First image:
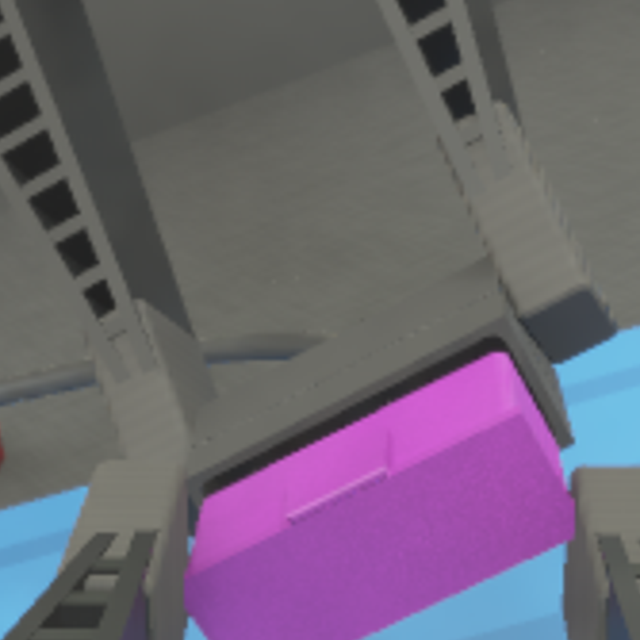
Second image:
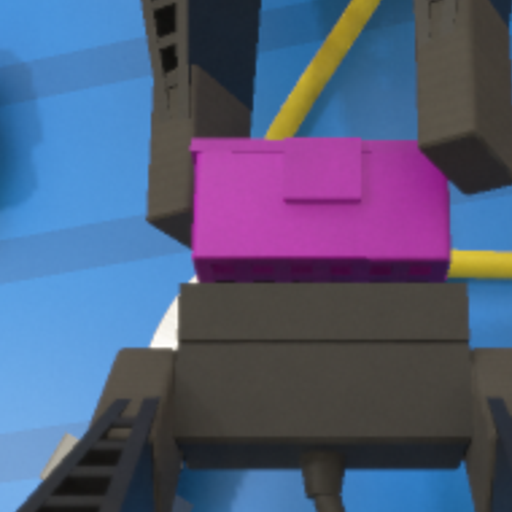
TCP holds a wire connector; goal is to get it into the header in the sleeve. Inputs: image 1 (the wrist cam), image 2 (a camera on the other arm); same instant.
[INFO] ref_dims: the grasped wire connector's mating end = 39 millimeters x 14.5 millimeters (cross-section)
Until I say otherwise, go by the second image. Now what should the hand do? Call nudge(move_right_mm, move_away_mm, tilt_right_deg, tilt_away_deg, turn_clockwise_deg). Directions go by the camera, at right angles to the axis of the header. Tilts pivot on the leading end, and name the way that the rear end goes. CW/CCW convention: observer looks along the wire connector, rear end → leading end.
nudge(0.3, 0.1, 0, 0, 0)
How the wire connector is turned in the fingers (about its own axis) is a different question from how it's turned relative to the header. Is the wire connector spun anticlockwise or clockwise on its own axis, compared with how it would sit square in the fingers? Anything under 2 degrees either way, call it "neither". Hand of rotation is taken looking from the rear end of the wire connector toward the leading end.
anticlockwise
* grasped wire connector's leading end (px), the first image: (378, 478)
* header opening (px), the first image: (376, 463)
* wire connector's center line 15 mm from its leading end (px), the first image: (377, 538)
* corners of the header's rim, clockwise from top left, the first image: (195, 486), (499, 329), (560, 439), (262, 586)
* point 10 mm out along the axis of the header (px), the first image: (376, 500)
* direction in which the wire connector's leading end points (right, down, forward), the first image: [0.02, -0.43, 0.90]
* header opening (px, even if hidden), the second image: (323, 305)
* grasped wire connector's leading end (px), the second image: (321, 277)
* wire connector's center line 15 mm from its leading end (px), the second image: (322, 190)
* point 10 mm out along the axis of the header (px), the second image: (323, 245)
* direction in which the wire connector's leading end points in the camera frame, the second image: [-0.01, 0.95, -0.32]
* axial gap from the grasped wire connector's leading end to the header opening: 5 mm
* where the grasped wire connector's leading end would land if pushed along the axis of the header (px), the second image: (321, 305)
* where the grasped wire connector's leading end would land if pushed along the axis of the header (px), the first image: (378, 461)
